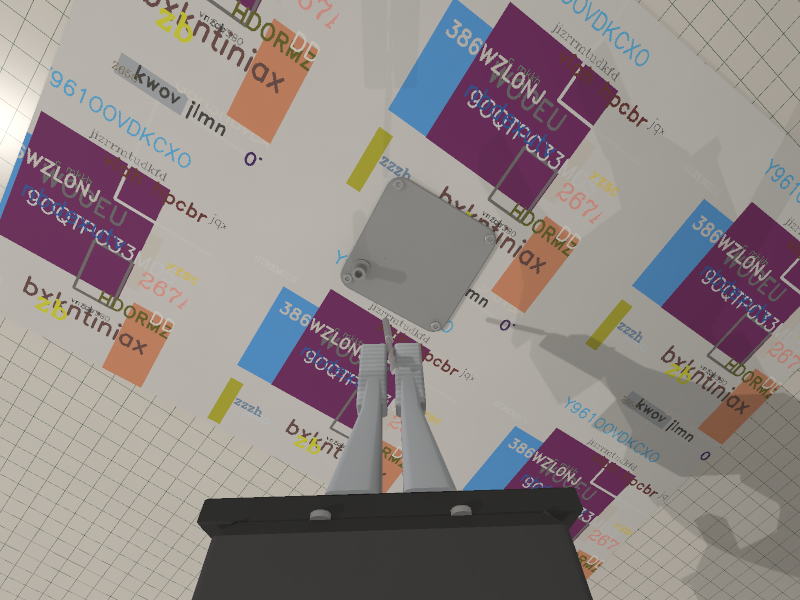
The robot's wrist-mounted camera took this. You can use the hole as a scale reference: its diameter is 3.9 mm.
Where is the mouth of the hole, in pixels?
(358, 274)
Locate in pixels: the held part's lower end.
(385, 320)
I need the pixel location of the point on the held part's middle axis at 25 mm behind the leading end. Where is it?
(389, 340)
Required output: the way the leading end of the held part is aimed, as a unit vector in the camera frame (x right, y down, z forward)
[-0.10, -0.28, 0.95]
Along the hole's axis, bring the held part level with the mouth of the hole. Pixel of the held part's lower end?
(386, 305)
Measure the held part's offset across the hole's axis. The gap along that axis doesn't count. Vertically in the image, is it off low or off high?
Low
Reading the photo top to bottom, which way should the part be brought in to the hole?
Toward the top
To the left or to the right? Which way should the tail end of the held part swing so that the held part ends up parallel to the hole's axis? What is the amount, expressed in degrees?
5° left
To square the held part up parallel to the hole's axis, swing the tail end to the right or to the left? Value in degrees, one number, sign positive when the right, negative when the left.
-5
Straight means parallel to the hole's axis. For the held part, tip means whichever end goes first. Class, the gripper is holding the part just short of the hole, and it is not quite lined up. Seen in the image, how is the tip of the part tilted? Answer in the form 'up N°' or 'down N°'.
up 2°
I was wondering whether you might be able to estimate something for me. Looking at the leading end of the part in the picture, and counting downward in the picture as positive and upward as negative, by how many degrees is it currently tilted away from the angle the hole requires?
-2°
